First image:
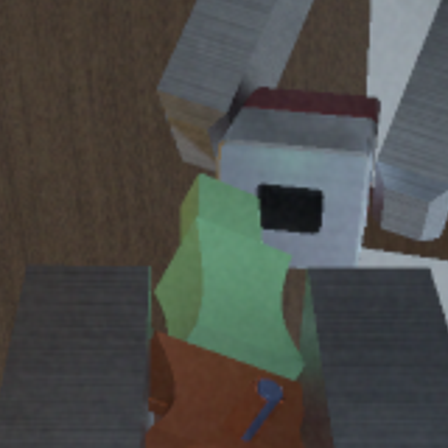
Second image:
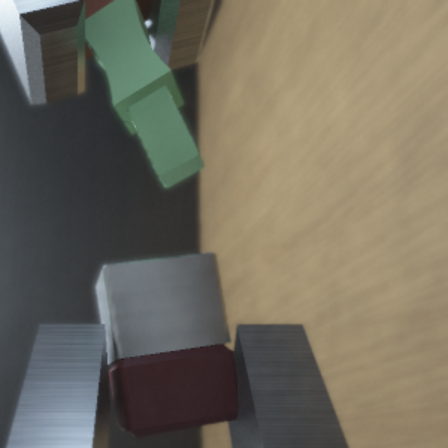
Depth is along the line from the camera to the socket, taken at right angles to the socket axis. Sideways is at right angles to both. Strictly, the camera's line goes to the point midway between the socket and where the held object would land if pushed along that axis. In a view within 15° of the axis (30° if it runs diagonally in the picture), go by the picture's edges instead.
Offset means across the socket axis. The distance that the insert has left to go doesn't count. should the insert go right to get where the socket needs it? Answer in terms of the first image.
yes
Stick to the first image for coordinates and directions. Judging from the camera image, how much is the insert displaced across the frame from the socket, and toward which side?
7 mm toward the left
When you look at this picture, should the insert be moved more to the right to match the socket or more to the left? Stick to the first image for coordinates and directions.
right
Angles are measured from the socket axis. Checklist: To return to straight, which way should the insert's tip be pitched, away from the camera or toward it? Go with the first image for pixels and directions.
The tip should be pitched 6° away from the camera.
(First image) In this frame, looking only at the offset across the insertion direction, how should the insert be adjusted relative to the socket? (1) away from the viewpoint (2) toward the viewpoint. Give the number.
1
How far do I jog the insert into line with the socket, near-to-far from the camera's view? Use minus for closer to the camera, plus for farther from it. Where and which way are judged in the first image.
+3 mm
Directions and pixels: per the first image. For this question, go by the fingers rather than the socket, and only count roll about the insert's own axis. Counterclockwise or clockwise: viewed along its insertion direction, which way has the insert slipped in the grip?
It has slipped clockwise in the grip.
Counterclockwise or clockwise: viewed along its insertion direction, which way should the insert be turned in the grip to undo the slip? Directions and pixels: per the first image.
It should be turned counterclockwise in the grip.
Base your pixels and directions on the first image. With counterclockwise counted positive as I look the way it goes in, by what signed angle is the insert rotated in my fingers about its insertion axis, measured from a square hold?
-25°
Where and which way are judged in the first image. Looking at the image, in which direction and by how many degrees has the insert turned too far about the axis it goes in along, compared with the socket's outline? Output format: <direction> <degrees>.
clockwise 25
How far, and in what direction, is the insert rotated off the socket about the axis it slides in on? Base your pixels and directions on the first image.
25 degrees clockwise
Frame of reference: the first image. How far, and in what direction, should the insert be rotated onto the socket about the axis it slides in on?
25 degrees counterclockwise
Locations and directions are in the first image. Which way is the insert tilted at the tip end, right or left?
Left
